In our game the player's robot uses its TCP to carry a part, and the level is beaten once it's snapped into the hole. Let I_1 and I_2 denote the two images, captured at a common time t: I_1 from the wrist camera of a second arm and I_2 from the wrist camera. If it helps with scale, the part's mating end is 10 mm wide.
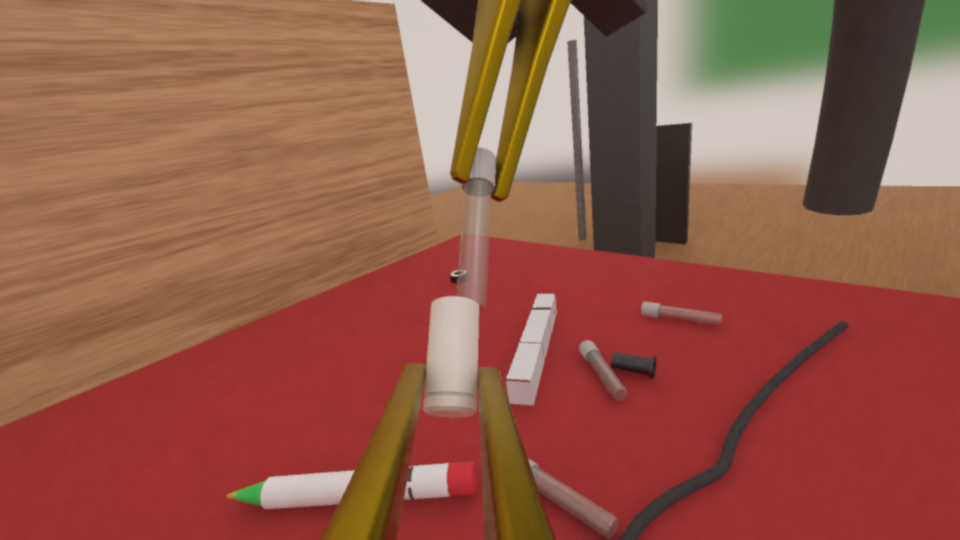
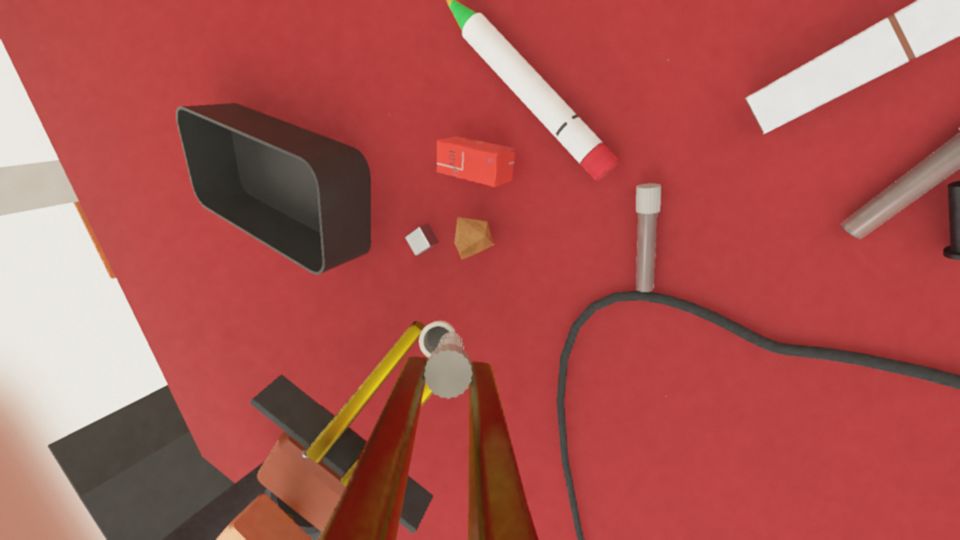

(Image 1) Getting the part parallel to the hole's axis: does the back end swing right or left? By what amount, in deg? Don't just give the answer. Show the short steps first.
Tip at [470, 308]
50 mm back along its center line: [478, 183]
If it were straight, that would be at [474, 186]
The difference has a component of 3.2 px right
At about 2.63 px/mm, that's 3.2 / 2.63 = 1.2 mm
Its back end leans asin(1.2 / 50) = 1° that way, so its tip points left
Final answer: left, 1 deg
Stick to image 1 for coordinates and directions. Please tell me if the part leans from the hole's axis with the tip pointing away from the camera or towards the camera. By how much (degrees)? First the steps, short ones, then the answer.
Tip at [470, 308]
50 mm back along its center line: [478, 183]
If it were straight, that would be at [474, 186]
The difference has a component of 3.8 px towards the camera
At about 1.67 px/mm, that's 3.8 / 1.67 = 2.3 mm
Its back end leans asin(2.3 / 50) = 3° that way, so its tip points away from the camera
Final answer: away, 3 deg
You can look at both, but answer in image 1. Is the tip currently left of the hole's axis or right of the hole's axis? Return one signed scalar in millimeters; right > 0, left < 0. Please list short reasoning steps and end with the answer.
Tip at [470, 308], hole at [455, 305]
Gap along the axis ≈ 0.3 mm
Pushed straight in, it lands at [470, 309]
Its miss has a component of 15.7 px right
Scale that way ≈ 3.08 px/mm
Offset = 15.7 / 3.08 = 5.1 mm
Final answer: 5.1
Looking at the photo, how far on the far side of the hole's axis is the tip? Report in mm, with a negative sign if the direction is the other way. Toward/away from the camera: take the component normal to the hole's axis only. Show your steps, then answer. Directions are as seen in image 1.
Tip at [470, 308], hole at [455, 305]
Gap along the axis ≈ 0.3 mm
Pushed straight in, it lands at [470, 309]
Its miss has a component of 2.7 px away from the camera
Scale that way ≈ 1.15 px/mm
Offset = 2.7 / 1.15 = 2.3 mm
Final answer: 2.3
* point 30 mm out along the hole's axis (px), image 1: [459, 227]
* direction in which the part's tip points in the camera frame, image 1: [-0.05, 0.91, -0.41]
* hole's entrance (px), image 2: [437, 340]
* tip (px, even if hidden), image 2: [451, 344]
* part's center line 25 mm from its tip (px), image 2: [450, 353]
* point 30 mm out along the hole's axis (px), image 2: [435, 346]
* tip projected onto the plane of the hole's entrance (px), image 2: [451, 344]
